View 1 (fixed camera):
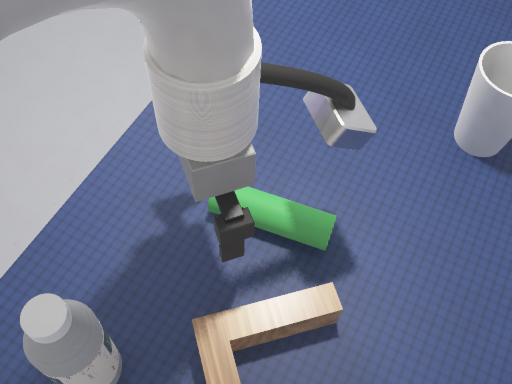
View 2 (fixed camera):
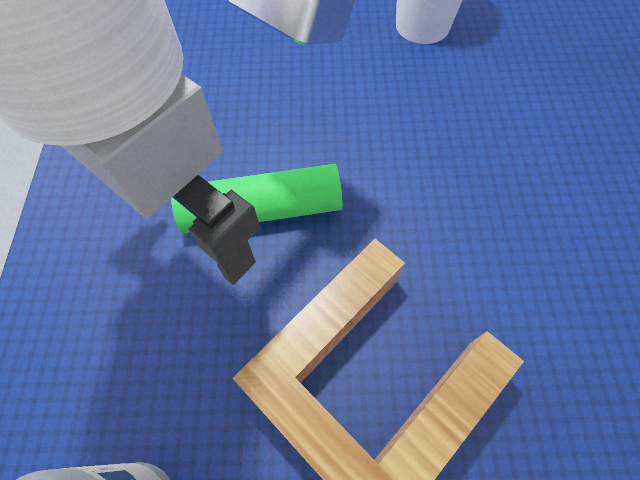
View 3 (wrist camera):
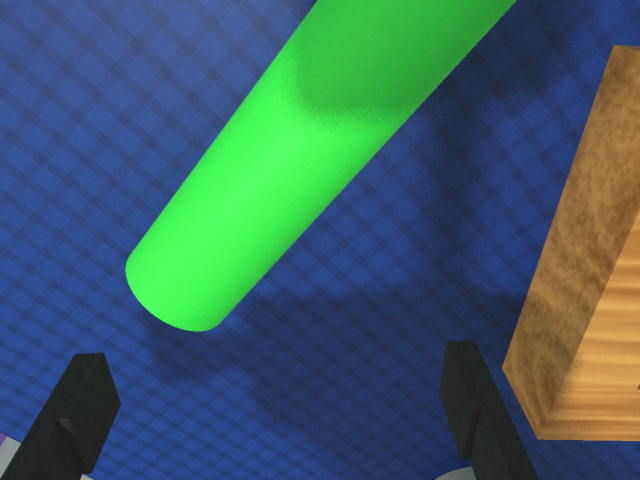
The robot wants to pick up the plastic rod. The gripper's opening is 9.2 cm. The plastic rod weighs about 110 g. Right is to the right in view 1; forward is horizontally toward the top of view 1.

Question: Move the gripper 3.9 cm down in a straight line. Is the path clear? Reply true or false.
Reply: true
